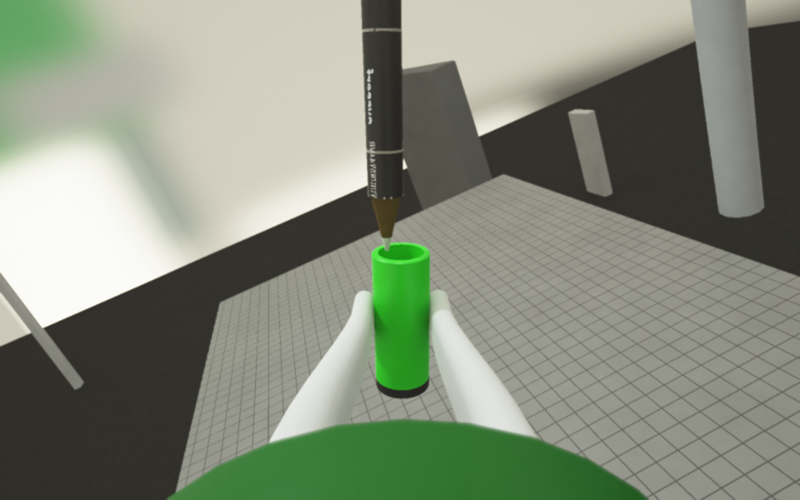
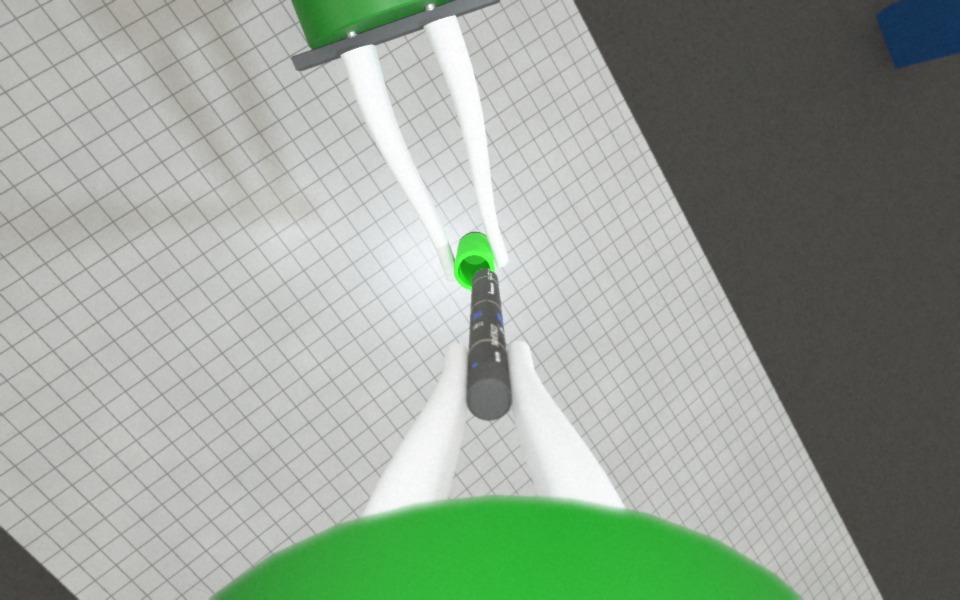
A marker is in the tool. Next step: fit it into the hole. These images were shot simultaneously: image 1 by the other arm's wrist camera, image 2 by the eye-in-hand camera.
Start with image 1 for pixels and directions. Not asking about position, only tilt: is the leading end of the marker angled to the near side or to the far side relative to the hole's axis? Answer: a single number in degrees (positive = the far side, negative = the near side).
0.0
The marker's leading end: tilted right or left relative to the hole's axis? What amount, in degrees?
0.0°
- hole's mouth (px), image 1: (400, 252)
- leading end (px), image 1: (387, 250)
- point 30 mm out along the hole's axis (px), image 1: (399, 158)
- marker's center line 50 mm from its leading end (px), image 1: (383, 89)
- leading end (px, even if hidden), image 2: (484, 271)
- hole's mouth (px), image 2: (474, 271)
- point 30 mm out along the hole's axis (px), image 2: (473, 288)
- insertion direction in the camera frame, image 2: [-0.01, -0.27, 0.96]
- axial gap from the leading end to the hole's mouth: 0 mm
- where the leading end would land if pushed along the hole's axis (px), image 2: (484, 270)
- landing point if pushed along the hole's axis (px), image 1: (387, 250)
